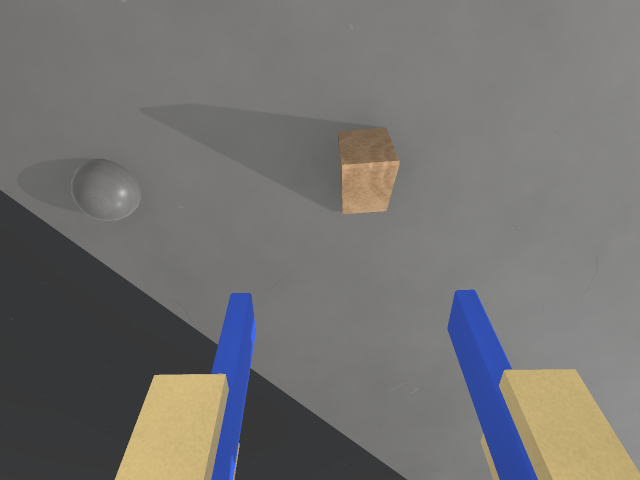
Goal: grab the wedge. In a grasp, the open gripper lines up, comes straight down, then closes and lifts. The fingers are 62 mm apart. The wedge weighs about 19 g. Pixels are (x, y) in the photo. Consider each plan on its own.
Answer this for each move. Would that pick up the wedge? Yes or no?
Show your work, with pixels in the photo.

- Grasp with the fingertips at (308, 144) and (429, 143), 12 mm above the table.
Way in: clear.
The fingers overlap it by 32 mm from their tips.
Width at the pads: 26 mm
Once gripped, the pads press on it head-on.
Weight: about 19 g
Center of mass: (365, 171), 14 mm horizontally from the middle of where it's gripped
The pads can hold that.
Answer: Yes

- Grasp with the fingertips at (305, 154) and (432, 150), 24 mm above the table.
Way in: clear.
The fingers overlap it by 20 mm from their tips.
Width at the pads: 25 mm
Once gripped, the pads press on it head-on.
Weight: about 19 g
Center of mass: (365, 171), 14 mm horizontally from the middle of where it's gripped
The pads can hold that.
Answer: Yes

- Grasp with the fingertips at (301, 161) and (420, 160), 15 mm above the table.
Way in: clear.
The fingers overlap it by 28 mm from their tips.
Width at the pads: 26 mm
Once gripped, the pads press on it head-on.
Weight: about 19 g
Center of mass: (365, 171), 7 mm horizontally from the middle of where it's gripped
The pads can hold that.
Answer: Yes

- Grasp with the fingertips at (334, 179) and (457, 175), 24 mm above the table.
Way in: clear.
The fingers overlap it by 14 mm from their tips.
Width at the pads: 25 mm
Once gripped, the pads press on it head-on.
Weight: about 19 g
Center of mass: (365, 171), 2 mm horizontally from the middle of where it's gripped
The pads can hold that.
Answer: Yes

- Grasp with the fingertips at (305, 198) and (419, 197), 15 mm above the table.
Way in: clear.
The fingers overlap it by 10 mm from their tips.
Width at the pads: 26 mm
Once gripped, the pads press on it head-on.
Weight: about 19 g
Center of mass: (365, 171), 12 mm horizontally from the middle of where it's gripped
The pads can hold that.
Answer: Yes

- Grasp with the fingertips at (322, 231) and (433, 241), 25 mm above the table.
Way in: clear.
Between the pads: nothing. They close 14 mm short of it.
Answer: No
